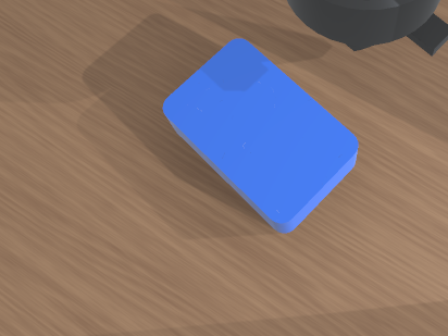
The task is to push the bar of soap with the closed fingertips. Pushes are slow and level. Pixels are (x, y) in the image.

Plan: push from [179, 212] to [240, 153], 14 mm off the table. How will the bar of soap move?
It slides along with almost no turn.
